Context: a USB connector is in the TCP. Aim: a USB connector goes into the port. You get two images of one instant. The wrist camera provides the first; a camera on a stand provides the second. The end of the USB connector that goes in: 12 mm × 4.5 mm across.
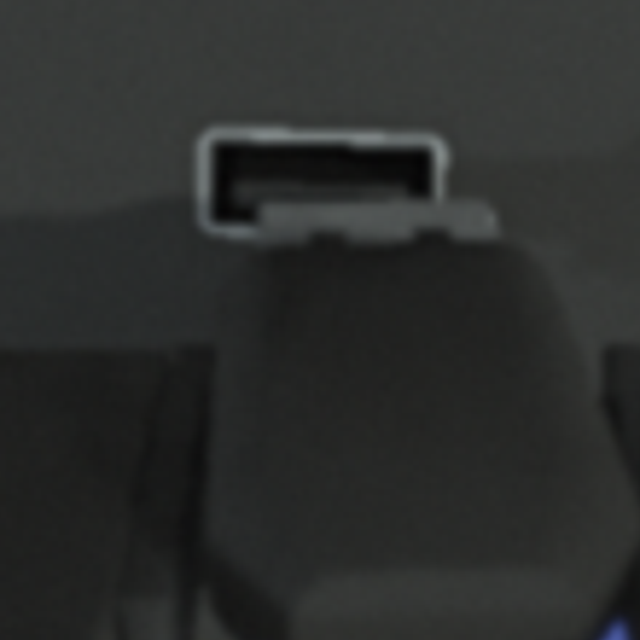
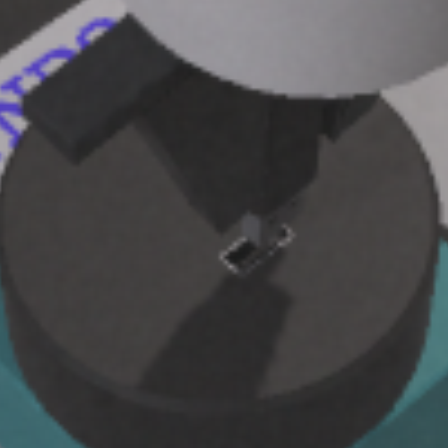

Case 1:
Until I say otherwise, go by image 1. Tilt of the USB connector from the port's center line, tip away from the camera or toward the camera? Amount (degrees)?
0 deg
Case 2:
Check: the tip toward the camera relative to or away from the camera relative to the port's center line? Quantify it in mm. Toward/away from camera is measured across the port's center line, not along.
away, 1.3 mm
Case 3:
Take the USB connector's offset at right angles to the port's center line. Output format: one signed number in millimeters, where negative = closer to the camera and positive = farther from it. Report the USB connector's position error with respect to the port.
1.3
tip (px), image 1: (374, 242)
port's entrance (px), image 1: (321, 185)
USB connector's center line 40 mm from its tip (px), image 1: (429, 586)
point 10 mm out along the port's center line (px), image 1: (320, 240)
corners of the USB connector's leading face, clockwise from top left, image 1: (259, 203), (488, 198), (487, 280), (261, 285)
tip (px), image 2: (273, 222)
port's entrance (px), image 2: (257, 245)
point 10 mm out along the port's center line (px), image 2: (257, 216)
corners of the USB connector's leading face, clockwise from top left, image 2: (241, 233), (288, 196), (305, 211), (258, 249)
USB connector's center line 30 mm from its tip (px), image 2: (280, 125)
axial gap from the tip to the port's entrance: 6.4 mm
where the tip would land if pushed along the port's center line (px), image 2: (273, 240)
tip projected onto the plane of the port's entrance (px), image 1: (372, 207)
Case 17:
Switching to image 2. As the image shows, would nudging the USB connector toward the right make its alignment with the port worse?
Yes
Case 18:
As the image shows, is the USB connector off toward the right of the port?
Yes
